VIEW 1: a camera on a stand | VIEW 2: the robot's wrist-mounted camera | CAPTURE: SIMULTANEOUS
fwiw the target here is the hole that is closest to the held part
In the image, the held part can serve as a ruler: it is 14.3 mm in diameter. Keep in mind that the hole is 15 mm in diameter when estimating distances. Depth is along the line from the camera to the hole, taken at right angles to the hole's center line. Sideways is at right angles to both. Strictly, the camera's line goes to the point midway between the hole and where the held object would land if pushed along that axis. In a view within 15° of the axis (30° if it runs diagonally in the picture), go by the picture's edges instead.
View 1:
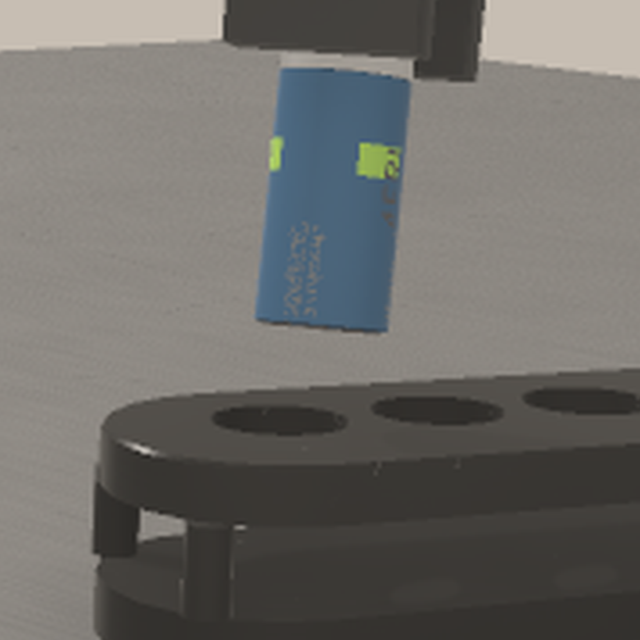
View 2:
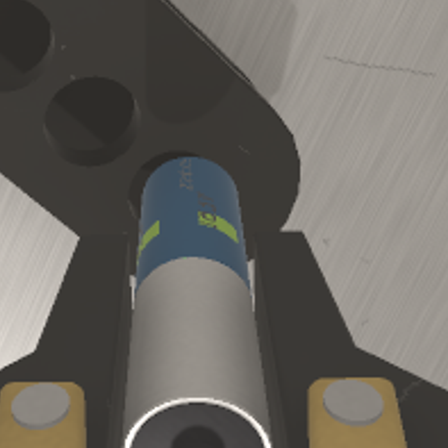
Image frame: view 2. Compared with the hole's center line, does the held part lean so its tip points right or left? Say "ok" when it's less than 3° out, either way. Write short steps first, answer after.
Tip at [190, 199]
30 mm back along its center line: [193, 326]
If it were straight, that would be at [246, 321]
The difference has a component of 50.1 px left
At about 8.67 px/mm, that's 50.1 / 8.67 = 5.8 mm
Its tail end leans asin(5.8 / 30) = 11° that way, so its tip points right
So: right
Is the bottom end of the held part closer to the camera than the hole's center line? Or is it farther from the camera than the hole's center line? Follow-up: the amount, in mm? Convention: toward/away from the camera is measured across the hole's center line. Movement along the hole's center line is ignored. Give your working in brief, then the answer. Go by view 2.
View 2: tip at [190, 199], hole at [174, 193]
View 1: tip at [320, 328], hole at [280, 420]
Let g be the gap along the axis, d the offset away from view 2's camera, and s the offset to the right in view 2
s ≈ 1.9 mm
In view 2 it looks 1.7 mm out along the axis: 0.5 g + 0.87 d - 0.01 s = 1.7
In view 1 it looks 9.7 mm out along the axis: 0.98 g - 0.01 d - 0.21 s = 9.7
Solving: g = 10.3 mm, d = -3.9 mm
So: 3.9 mm closer
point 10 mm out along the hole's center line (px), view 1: [283, 327]
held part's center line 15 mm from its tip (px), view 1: [334, 187]
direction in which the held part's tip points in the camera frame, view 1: [-0.09, 0.98, -0.17]
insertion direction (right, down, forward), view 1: [-0.04, 1.00, 0.03]
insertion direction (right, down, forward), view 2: [-0.18, -0.26, 0.95]
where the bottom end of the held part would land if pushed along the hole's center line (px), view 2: [176, 169]
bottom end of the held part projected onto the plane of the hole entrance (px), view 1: [317, 424]
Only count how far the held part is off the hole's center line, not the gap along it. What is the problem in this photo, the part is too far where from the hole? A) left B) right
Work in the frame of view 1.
B
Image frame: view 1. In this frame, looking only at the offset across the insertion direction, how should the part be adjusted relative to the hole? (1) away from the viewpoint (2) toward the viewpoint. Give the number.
1
